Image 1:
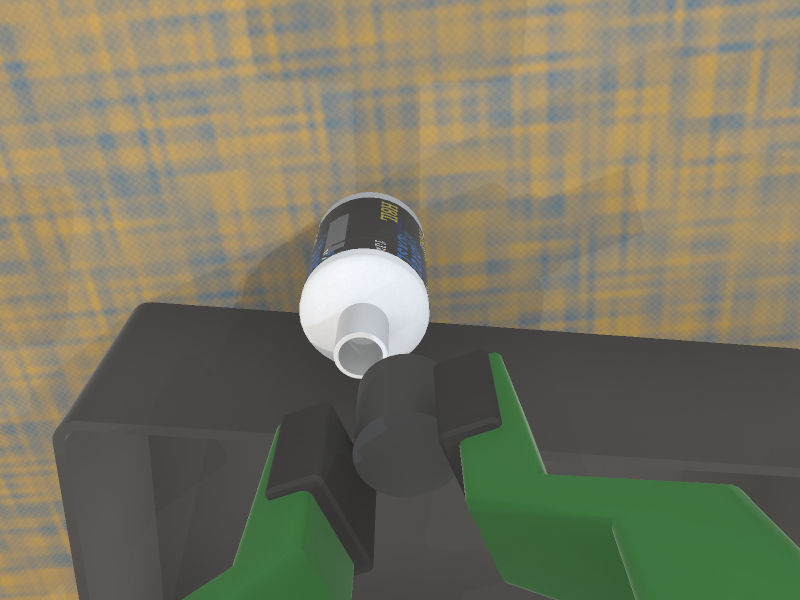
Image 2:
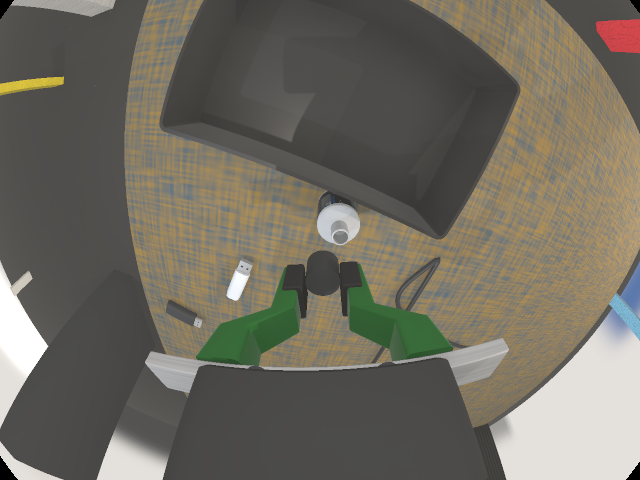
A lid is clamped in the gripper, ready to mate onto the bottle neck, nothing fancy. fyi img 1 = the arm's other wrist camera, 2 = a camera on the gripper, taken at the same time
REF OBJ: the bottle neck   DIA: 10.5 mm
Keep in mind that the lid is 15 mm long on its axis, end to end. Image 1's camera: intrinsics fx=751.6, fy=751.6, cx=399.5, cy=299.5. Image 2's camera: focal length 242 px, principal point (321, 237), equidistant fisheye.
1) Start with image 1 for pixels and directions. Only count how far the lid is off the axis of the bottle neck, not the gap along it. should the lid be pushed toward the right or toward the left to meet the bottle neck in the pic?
toward the left
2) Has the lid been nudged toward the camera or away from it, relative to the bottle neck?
Toward it
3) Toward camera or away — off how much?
6.8 mm toward the camera.
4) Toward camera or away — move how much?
6.8 mm away from the camera.
